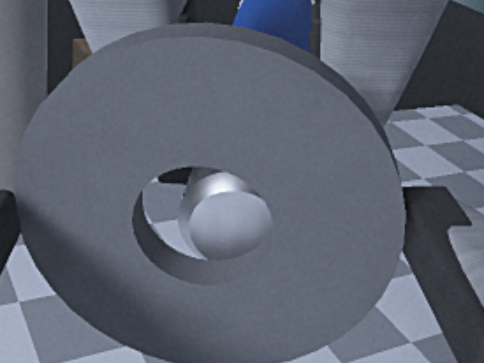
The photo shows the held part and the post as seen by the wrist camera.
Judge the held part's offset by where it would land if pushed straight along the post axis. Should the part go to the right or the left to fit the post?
It should go to the right.
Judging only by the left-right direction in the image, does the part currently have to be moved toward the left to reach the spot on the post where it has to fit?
No
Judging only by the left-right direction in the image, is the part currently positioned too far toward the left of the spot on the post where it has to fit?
Yes
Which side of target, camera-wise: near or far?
Near.
